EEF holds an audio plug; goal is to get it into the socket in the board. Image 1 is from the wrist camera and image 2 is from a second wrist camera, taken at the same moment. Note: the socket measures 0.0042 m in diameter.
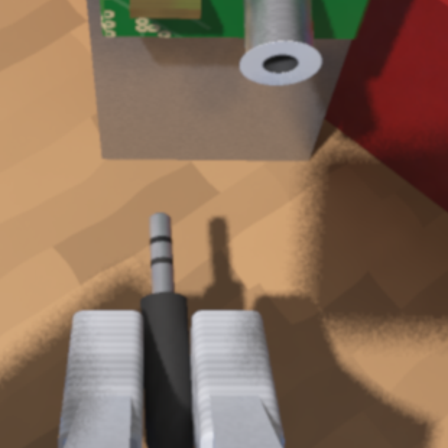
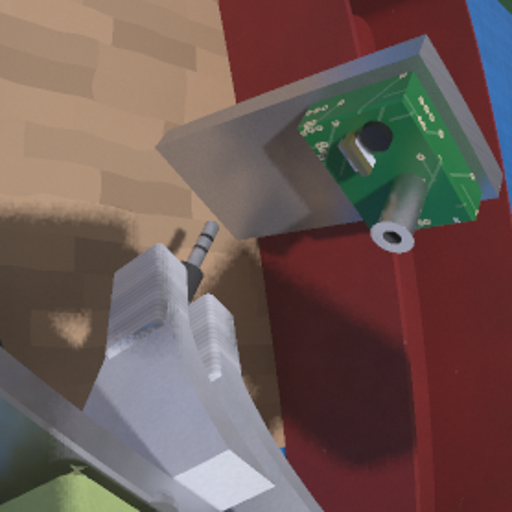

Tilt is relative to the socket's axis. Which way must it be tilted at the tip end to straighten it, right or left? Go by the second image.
right
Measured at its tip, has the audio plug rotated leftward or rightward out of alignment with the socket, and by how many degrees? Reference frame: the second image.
Leftward, 4°
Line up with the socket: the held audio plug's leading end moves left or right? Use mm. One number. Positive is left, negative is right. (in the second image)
-36.6
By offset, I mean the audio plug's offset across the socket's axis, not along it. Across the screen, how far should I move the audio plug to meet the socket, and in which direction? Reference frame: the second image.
36.6 mm to the right
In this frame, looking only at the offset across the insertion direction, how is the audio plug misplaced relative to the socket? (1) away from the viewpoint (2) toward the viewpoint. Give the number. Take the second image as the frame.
1
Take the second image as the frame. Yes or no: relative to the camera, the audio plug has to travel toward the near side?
Yes
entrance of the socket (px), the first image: [280, 63]
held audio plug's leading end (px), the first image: [159, 215]
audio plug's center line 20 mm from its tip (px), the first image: [165, 338]
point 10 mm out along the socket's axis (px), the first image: [284, 141]
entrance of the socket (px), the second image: [392, 237]
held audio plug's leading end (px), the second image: [213, 224]
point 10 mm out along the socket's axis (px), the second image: [377, 275]
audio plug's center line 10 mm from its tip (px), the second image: [196, 256]
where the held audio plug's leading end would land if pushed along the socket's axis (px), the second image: [215, 220]
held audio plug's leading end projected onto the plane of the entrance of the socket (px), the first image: [159, 208]
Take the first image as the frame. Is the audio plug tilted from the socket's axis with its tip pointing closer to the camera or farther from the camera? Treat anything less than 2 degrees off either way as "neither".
farther
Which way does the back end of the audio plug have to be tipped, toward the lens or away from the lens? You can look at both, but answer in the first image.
Away from the lens
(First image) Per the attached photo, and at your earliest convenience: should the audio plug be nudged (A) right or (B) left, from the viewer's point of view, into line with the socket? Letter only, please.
A
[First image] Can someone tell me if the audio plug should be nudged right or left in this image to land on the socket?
It should be nudged right.
